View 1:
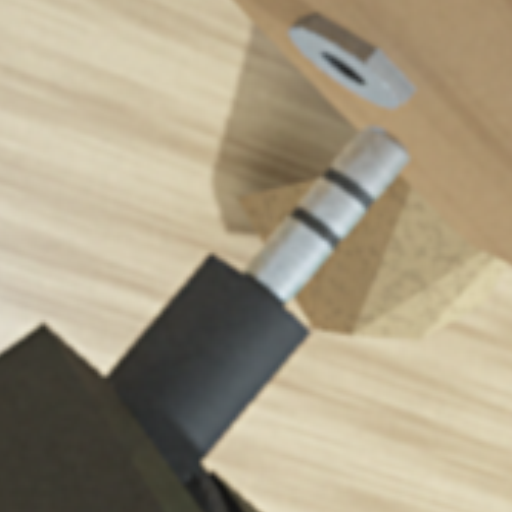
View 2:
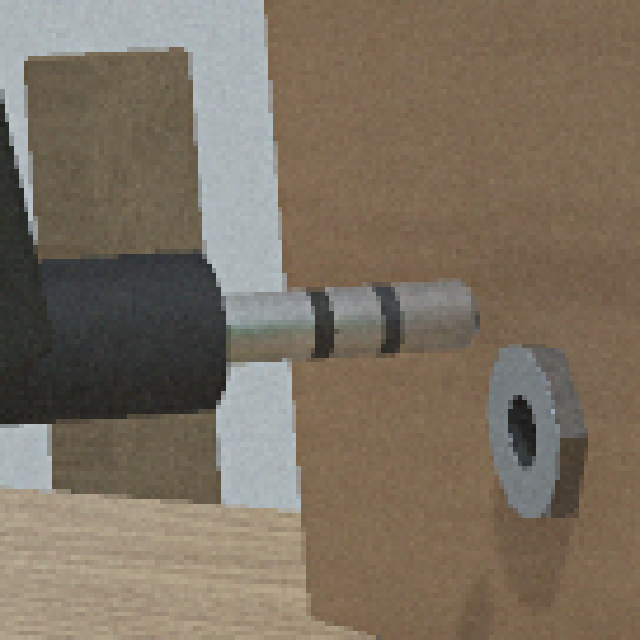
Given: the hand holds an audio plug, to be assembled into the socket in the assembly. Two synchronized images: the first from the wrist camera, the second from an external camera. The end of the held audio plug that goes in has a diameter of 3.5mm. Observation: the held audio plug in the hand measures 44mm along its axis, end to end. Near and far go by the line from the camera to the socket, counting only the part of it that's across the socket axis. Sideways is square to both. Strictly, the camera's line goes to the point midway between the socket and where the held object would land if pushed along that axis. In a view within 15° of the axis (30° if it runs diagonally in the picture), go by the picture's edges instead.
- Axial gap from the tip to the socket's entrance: 2.9 mm

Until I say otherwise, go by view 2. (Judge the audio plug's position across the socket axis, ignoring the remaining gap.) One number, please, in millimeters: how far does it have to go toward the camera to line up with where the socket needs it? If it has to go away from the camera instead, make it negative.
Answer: -2.0 mm

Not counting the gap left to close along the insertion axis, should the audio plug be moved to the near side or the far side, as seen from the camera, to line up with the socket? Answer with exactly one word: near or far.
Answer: far
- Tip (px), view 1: (390, 138)
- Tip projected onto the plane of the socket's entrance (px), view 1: (418, 106)
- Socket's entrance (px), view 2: (523, 431)
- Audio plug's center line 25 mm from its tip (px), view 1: (155, 414)
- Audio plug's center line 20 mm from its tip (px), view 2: (85, 338)

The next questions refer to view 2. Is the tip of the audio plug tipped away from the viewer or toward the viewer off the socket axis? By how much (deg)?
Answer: 0°

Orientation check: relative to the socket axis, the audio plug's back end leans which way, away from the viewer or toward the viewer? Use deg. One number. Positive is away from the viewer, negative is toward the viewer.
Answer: 0
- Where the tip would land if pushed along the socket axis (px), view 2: (525, 310)
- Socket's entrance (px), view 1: (343, 67)
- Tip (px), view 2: (469, 313)

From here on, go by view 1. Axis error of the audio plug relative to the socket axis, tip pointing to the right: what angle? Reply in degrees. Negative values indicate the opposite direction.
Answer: 0
